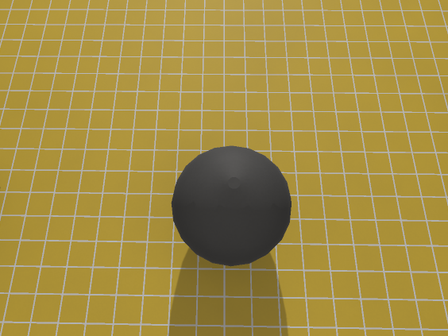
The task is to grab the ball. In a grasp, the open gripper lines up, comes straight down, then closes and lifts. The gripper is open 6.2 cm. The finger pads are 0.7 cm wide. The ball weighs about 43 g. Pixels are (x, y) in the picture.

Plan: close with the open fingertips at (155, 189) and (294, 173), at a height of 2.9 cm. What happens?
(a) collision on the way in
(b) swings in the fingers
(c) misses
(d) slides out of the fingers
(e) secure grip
e
